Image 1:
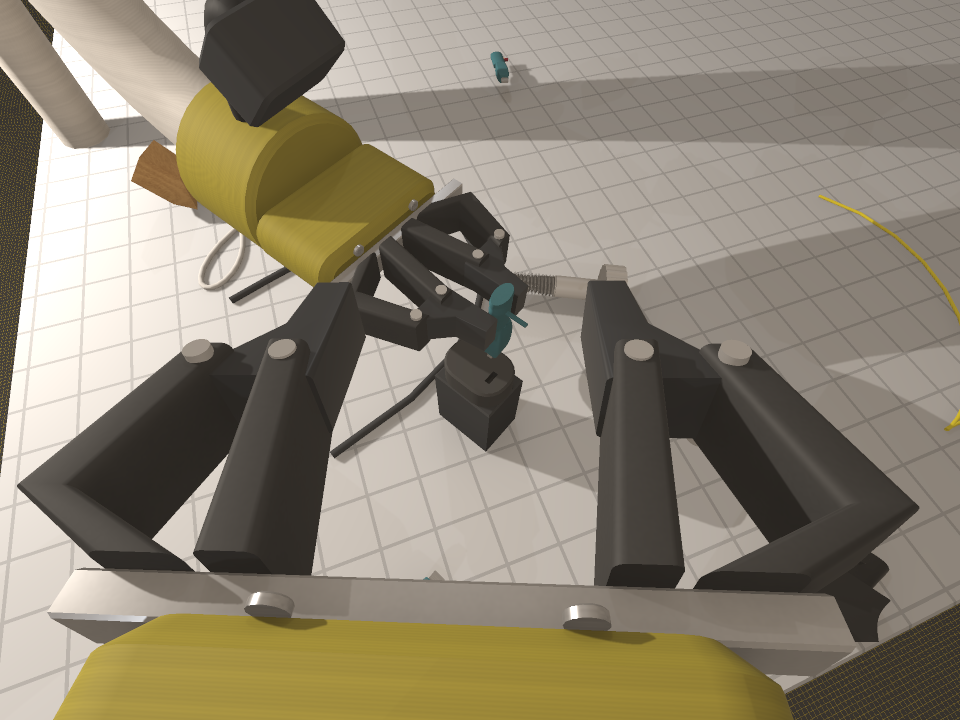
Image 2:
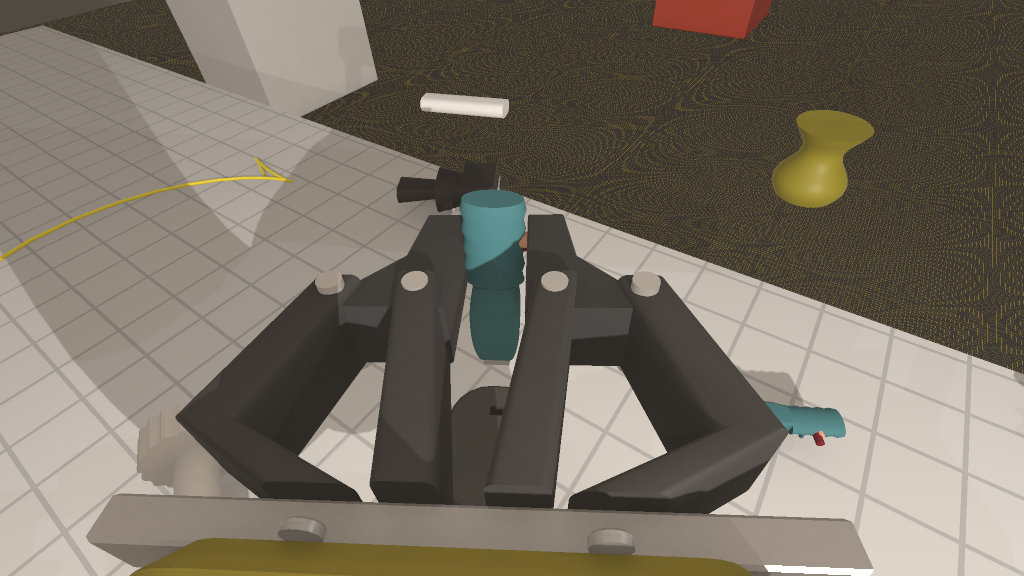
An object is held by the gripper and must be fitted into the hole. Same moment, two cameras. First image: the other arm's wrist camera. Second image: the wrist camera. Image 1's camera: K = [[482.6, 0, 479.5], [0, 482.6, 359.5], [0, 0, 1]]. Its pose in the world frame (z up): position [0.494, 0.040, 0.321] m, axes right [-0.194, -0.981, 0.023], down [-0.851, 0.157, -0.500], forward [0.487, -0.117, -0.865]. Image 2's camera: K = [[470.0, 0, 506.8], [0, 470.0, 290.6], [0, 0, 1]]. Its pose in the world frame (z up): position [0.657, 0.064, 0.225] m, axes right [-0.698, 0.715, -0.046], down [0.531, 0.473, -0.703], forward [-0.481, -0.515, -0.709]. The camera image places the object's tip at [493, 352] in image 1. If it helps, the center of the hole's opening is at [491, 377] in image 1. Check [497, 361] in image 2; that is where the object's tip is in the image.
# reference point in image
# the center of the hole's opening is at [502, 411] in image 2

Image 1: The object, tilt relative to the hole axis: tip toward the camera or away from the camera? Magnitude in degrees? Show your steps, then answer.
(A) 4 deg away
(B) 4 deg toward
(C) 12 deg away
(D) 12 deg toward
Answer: Tip at [493, 352]
30 mm back along its center line: [498, 320]
If it were straight, that would be at [496, 316]
The difference has a component of 3.8 px toward the camera
At about 1.93 px/mm, that's 3.8 / 1.93 = 2.0 mm
Its upper end leans asin(2.0 / 30) = 4° that way, so its tip points away from the camera
=> A

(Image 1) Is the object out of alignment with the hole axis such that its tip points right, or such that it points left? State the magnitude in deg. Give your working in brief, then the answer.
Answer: Tip at [493, 352]
30 mm back along its center line: [498, 320]
If it were straight, that would be at [496, 316]
The difference has a component of 1.9 px right
At about 2.36 px/mm, that's 1.9 / 2.36 = 0.8 mm
Its upper end leans asin(0.8 / 30) = 2° that way, so its tip points left
=> Left, 2 deg

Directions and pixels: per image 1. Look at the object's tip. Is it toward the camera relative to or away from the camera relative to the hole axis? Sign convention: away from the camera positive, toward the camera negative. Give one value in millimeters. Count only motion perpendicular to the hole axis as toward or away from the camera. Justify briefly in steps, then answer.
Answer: Image 1: tip at [493, 352], hole at [491, 377]
Image 2: tip at [497, 361], hole at [502, 411]
Let g be the gap along the axis, d the offset away from image 1's camera, and s the offset to the right in image 1
s ≈ -0.1 mm
In image 1 it looks 12.1 mm out along the axis: 0.47 g + 0.88 d = 12.1
In image 2 it looks 12.9 mm out along the axis: 0.51 g - 0.34 d + 0.79 s = 12.9
Solving: g = 25.5 mm, d = 0.1 mm
=> +0.1

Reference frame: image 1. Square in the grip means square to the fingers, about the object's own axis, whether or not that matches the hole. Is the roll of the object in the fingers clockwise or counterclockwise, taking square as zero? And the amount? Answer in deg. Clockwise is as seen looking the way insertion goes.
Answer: 0 deg

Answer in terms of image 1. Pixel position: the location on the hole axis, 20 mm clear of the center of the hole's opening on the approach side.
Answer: [493, 358]

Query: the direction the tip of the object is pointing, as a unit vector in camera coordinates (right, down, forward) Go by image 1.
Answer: [-0.04, 0.44, 0.90]

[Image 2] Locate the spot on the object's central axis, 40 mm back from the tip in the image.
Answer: [493, 239]

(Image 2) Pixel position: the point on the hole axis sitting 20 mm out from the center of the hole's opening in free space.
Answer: [498, 373]

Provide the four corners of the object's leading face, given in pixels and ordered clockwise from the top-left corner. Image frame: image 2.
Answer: [484, 357], [510, 358], [509, 365], [483, 364]

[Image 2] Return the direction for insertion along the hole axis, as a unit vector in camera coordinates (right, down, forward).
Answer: [0.05, 0.70, 0.71]

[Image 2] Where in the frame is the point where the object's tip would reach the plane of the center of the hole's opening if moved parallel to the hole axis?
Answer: [502, 411]

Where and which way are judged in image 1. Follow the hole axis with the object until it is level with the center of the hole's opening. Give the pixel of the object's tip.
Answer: [491, 377]
